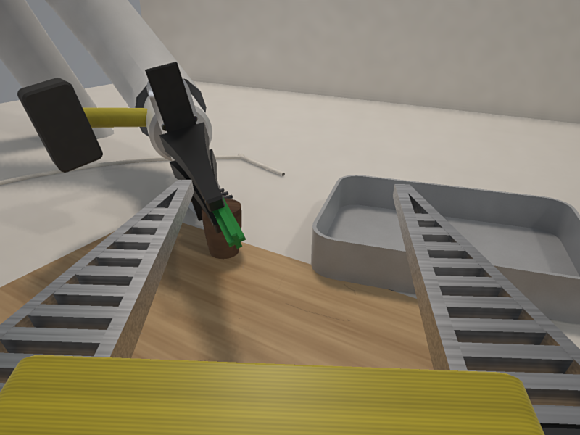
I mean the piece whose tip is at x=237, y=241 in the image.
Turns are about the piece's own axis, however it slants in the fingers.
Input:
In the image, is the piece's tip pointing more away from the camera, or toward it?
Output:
toward
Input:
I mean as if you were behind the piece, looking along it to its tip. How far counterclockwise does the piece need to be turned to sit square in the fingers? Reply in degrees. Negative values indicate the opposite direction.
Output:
4.8
